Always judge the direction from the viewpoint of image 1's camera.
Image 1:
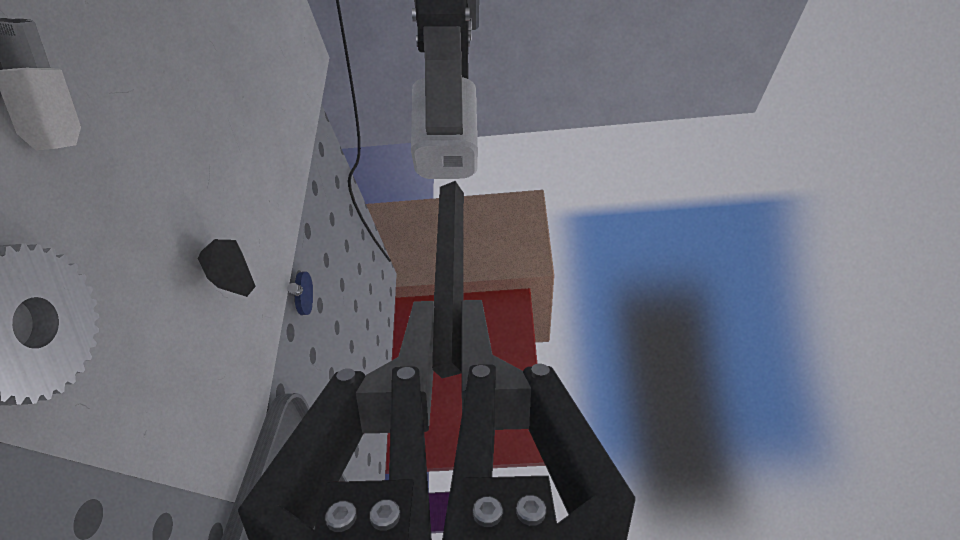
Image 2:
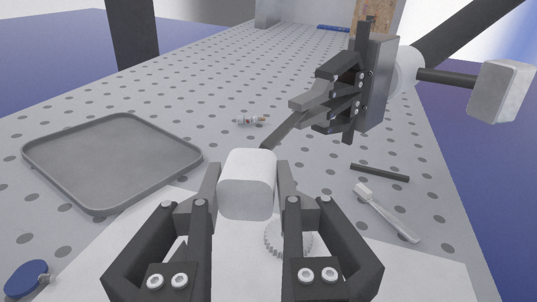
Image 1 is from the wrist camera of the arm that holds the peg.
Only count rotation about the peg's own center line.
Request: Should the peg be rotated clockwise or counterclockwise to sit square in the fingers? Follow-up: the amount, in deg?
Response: 26 deg clockwise
